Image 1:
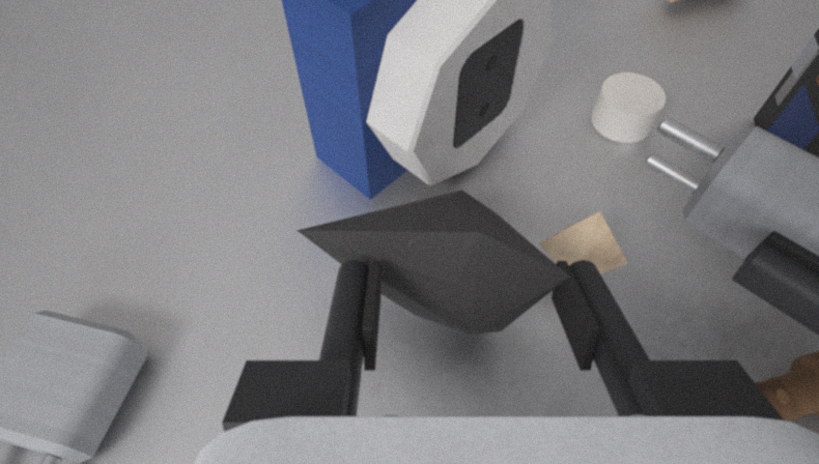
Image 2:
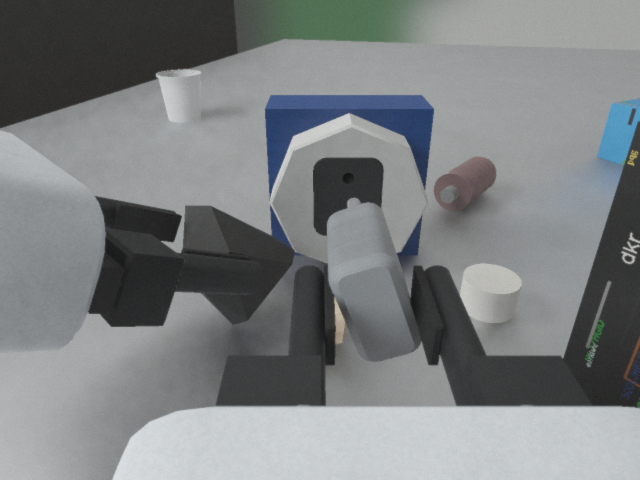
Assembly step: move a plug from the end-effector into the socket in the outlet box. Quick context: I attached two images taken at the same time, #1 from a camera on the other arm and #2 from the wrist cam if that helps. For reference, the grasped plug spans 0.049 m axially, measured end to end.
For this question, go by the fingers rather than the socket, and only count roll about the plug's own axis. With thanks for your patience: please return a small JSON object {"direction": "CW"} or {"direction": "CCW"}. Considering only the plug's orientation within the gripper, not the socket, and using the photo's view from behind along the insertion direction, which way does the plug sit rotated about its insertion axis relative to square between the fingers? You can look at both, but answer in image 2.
{"direction": "CCW"}

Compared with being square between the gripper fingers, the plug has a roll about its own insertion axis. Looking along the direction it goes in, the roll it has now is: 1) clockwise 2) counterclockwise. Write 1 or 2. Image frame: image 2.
2

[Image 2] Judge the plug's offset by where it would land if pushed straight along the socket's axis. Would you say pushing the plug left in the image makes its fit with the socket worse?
No

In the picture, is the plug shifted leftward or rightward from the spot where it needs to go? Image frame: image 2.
It's shifted rightward.

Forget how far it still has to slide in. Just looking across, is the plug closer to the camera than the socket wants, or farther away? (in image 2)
closer

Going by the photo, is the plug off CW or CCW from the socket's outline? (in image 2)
It's off 20° CCW.

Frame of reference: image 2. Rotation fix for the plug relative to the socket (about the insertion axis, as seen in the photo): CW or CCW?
CW

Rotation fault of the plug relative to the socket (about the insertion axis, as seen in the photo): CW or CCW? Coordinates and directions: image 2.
CCW
